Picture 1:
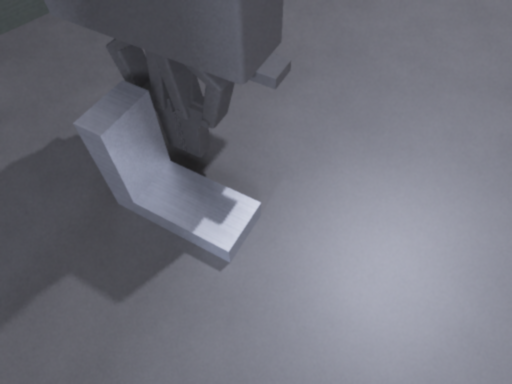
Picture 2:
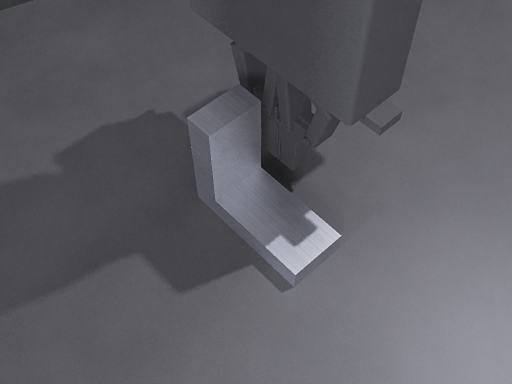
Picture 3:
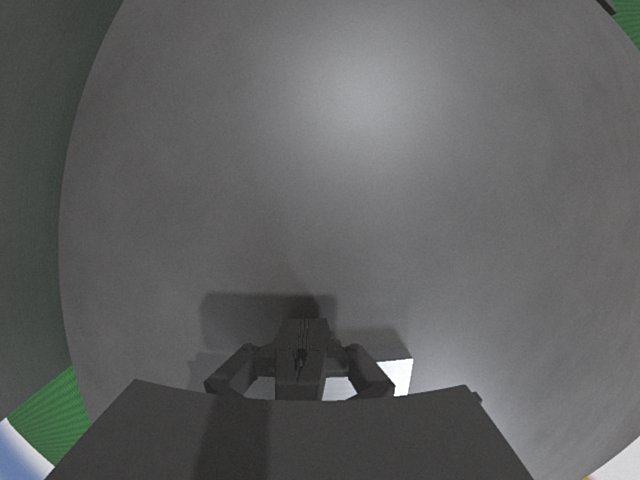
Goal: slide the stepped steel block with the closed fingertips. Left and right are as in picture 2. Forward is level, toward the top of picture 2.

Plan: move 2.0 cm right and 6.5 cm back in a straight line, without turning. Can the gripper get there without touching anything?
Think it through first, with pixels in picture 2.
Path of the gripper's tip: (283, 153) to (329, 259)
Height above the table: 0.4 cm to 0.4 cm
After 2.7 cm, a finger hits the stepped steel block at (260, 135).
Answer: No.
